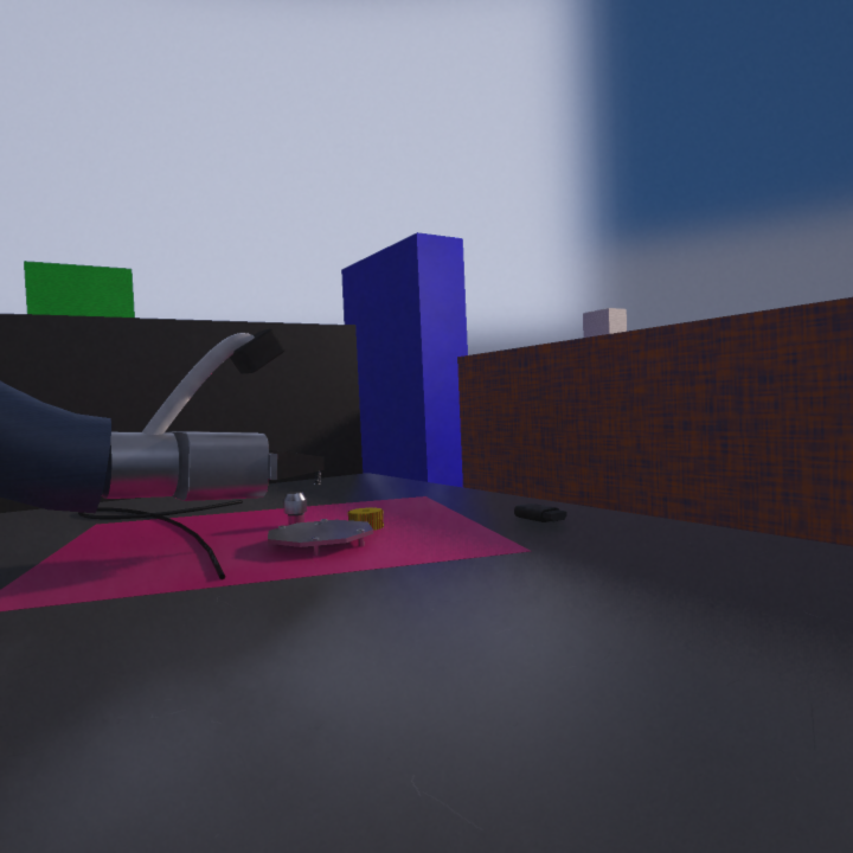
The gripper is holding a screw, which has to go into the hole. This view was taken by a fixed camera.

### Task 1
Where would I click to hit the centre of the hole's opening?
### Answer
(319, 523)
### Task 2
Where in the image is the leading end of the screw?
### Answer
(317, 484)
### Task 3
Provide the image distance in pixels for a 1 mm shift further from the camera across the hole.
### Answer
0.2
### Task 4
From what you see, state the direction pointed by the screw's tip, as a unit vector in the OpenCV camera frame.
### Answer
[0.00, 1.00, 0.02]
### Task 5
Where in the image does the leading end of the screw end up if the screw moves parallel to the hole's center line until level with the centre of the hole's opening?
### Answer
(319, 523)
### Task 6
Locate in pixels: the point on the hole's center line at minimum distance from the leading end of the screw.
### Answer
(317, 484)
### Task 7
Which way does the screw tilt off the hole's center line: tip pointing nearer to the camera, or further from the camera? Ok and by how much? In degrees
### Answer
Unclear from this view: probably between 25° nearer and 19° further. A closer look or another angle would help.
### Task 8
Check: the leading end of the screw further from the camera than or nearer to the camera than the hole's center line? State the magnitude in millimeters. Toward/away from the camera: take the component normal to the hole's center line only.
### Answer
Hard to tell from this view: probably between 6.0 mm nearer and 20.0 mm further. I'd look again from closer, or from another side.
